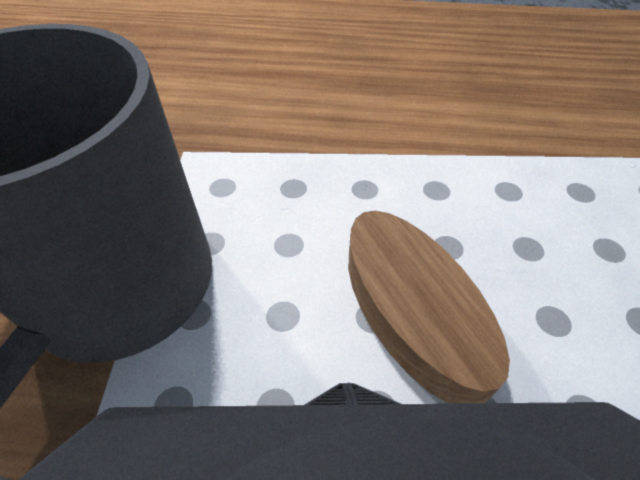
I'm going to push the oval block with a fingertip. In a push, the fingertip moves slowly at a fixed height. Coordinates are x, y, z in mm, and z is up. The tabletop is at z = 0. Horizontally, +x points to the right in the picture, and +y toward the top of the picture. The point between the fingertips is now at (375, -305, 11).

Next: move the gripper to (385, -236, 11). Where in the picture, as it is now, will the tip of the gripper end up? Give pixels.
(363, 244)

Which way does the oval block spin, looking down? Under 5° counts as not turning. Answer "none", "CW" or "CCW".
CW
